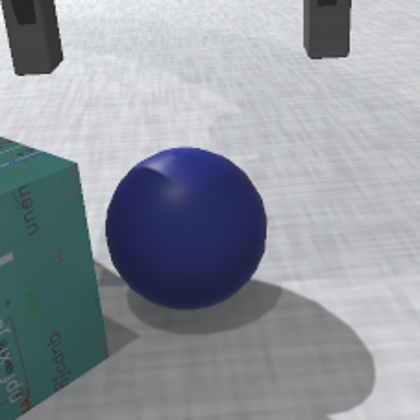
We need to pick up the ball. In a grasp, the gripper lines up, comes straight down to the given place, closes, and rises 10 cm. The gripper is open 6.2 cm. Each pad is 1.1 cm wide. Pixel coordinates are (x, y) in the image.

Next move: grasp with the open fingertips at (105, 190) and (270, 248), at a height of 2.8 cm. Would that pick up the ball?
Yes
